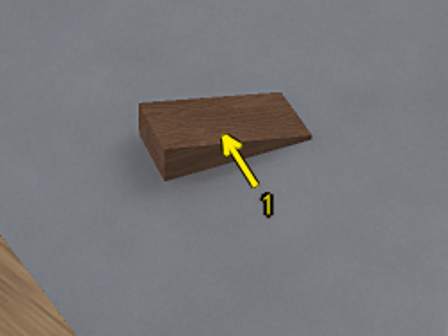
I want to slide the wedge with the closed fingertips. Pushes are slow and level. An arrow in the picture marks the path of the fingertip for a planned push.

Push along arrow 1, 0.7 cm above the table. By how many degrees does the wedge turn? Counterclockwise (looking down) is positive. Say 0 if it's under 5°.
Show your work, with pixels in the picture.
The push goes from (254, 184) to (225, 137).
In the picture, it goes mostly up.
The center of mass is at (207, 131).
The push's line passes right of the center of mass.
Pushing up, right of the center of mass, turns it counterclockwise.
Answer: 25
